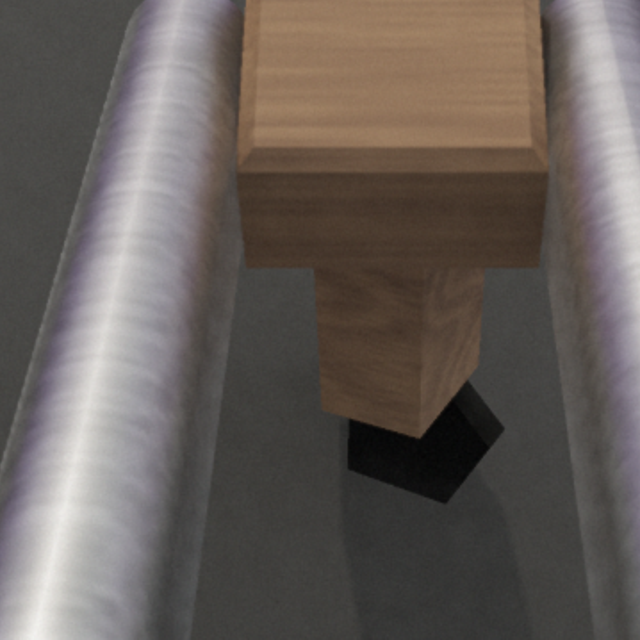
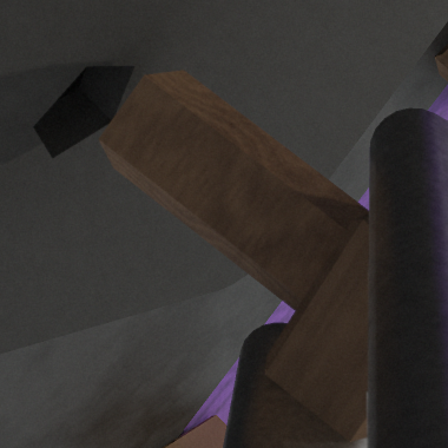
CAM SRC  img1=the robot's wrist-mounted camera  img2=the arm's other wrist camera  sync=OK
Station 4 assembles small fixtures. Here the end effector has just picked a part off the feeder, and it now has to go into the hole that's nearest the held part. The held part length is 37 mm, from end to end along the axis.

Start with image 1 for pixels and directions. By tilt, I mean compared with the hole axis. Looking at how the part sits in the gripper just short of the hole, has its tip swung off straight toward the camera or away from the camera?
Its tip has swung 4° toward the camera.
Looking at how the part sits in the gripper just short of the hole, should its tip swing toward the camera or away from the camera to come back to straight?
Its tip should swing 4° away from the camera.
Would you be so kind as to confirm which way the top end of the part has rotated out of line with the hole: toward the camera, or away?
Away
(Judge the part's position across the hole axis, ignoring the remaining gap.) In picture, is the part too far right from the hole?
No
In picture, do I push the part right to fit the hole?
Yes
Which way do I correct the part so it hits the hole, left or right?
right
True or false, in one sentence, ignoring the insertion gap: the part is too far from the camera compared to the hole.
True, it is too far from the camera.
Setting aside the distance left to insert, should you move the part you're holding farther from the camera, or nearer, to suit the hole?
Nearer
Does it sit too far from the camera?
Yes.
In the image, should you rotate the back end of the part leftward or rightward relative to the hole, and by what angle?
Rightward, 6°
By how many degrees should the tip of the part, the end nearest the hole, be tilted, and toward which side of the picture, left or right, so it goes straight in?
6° to the left
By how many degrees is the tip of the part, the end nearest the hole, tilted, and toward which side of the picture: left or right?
6° to the right
